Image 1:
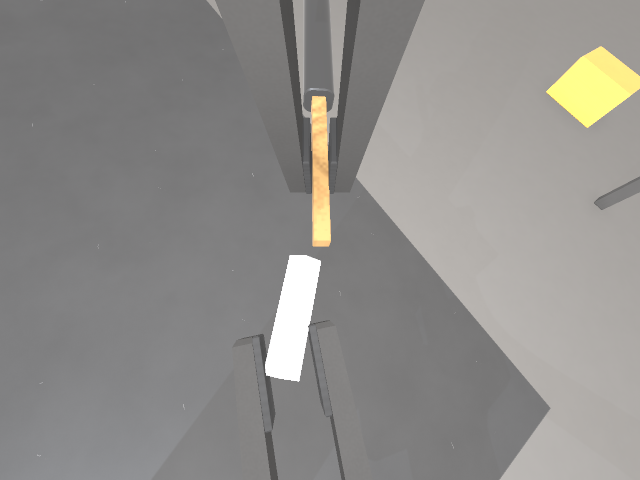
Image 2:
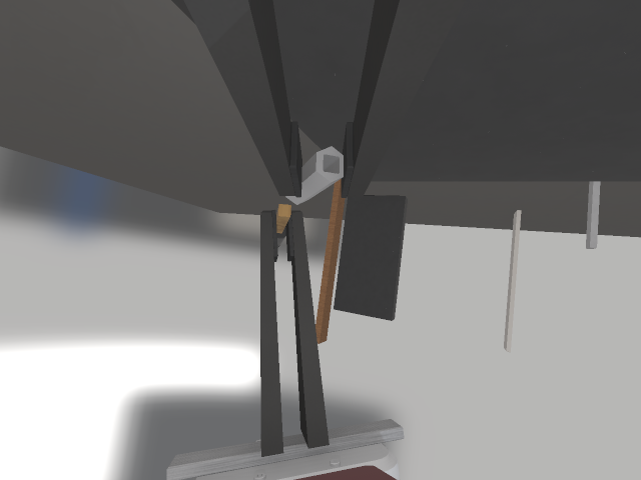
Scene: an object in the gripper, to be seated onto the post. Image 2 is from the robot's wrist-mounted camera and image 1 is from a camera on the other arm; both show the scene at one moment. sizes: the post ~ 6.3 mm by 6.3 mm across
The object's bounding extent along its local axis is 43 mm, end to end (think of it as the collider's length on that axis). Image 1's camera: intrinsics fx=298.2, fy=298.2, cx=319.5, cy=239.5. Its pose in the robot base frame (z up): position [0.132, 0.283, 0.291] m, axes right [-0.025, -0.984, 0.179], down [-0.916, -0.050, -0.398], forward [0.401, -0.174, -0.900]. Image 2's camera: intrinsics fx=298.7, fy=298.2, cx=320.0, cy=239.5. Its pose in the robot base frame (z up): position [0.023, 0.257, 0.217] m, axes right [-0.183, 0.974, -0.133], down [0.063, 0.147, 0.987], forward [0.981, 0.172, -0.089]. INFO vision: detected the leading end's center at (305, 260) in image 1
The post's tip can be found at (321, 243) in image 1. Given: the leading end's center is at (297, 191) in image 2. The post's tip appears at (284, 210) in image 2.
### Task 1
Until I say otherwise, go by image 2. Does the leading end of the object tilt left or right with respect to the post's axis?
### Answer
left
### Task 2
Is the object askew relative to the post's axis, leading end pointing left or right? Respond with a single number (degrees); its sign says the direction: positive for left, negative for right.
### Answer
11
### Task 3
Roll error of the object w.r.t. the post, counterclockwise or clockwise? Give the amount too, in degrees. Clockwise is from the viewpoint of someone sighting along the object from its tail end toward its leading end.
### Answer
counterclockwise, 2 degrees
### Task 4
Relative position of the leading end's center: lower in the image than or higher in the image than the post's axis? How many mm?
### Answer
higher, 9 mm
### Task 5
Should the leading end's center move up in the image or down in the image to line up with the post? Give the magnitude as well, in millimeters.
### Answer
down, 9 mm
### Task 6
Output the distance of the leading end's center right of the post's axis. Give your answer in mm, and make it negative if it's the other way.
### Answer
6
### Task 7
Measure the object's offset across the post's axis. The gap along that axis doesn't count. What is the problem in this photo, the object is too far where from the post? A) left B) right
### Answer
B
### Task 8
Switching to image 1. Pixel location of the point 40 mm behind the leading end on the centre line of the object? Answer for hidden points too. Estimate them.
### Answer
(283, 368)
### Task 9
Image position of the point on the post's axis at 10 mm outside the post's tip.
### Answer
(322, 269)
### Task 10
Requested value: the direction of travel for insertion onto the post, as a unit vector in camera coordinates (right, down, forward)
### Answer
[-0.02, -0.93, 0.37]
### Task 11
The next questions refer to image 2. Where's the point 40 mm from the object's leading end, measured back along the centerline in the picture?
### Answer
(328, 166)
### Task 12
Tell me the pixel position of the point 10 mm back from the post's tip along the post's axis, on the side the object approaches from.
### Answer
(286, 206)
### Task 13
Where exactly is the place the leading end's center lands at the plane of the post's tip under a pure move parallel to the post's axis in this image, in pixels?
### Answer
(296, 193)
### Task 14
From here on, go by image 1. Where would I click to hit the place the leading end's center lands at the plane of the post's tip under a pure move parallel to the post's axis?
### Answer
(305, 251)
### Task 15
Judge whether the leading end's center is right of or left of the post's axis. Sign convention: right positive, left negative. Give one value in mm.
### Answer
-6
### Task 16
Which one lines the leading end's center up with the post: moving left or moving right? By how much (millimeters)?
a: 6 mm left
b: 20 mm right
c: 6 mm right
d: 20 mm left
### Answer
c
